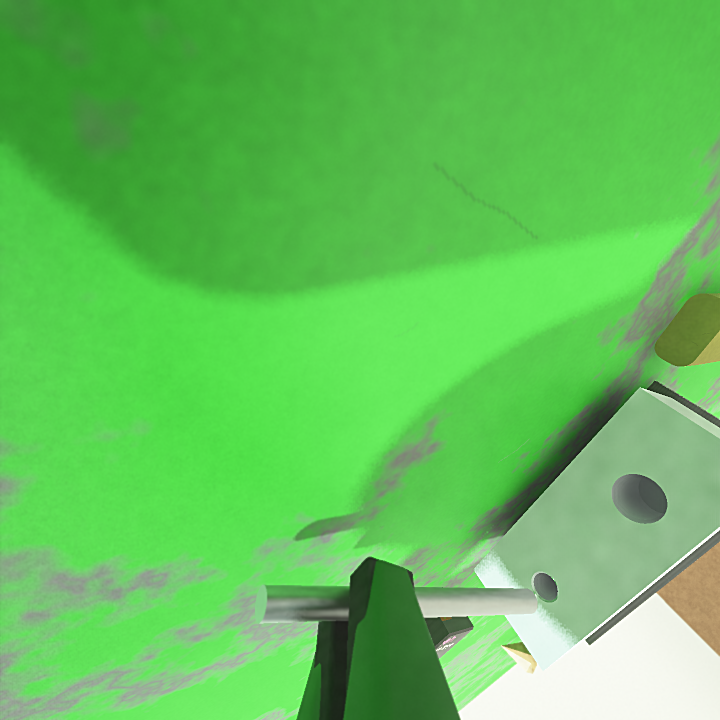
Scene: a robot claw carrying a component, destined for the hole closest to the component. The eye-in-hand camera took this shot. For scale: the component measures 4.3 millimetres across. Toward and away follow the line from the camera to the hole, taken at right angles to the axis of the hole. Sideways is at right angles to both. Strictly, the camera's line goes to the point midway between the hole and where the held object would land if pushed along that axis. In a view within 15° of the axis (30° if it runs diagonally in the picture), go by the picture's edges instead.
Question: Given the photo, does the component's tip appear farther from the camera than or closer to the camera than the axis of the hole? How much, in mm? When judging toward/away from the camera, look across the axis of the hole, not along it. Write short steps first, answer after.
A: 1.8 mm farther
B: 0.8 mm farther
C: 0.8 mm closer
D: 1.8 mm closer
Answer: Tip at [527, 601], hole at [544, 586]
Gap along the axis ≈ 11.2 mm
Pushed straight in, it lands at [553, 588]
Its miss has a component of 7.2 px closer to the camera
Scale that way ≈ 3.95 px/mm
Offset = 7.2 / 3.95 = 1.8 mm
Final answer: D
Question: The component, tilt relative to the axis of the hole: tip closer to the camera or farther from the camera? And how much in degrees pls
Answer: 1° closer
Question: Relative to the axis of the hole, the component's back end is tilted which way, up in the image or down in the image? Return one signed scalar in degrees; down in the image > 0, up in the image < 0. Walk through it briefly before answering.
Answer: Tip at [527, 601]
50 mm back along its center line: [295, 603]
If it were straight, that would be at [312, 706]
The difference has a component of 104.3 px up in the image
At about 9.53 px/mm, that's 104.3 / 9.53 = 10.9 mm
Its back end leans asin(10.9 / 50) = 13° that way, so its tip points down in the image
Final answer: -13
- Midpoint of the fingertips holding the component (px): [364, 590]
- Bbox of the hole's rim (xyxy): [532, 573, 557, 600]
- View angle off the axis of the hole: 31°
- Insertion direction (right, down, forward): [0.77, 0.15, 0.62]
